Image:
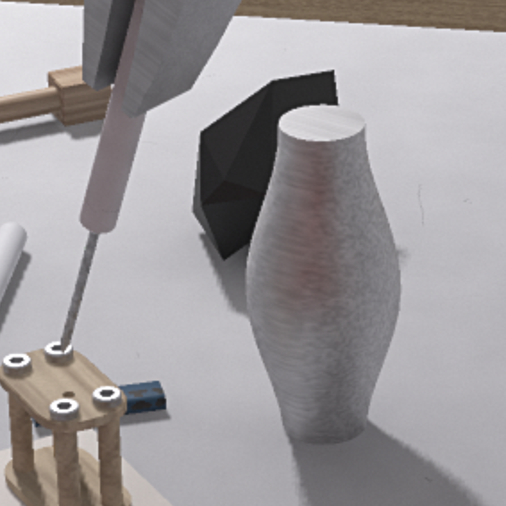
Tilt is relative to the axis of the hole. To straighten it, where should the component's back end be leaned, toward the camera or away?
It should be leaned away from the camera.
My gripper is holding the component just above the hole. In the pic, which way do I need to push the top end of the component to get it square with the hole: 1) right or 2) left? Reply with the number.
2
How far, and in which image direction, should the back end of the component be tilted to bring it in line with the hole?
13° to the left
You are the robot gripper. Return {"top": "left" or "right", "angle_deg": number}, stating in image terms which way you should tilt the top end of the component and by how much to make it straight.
{"top": "left", "angle_deg": 13}
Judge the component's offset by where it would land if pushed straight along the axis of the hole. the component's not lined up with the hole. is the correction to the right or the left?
to the right
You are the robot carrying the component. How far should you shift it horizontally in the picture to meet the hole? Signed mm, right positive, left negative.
+1 mm
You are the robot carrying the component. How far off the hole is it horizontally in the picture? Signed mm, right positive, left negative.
-1 mm
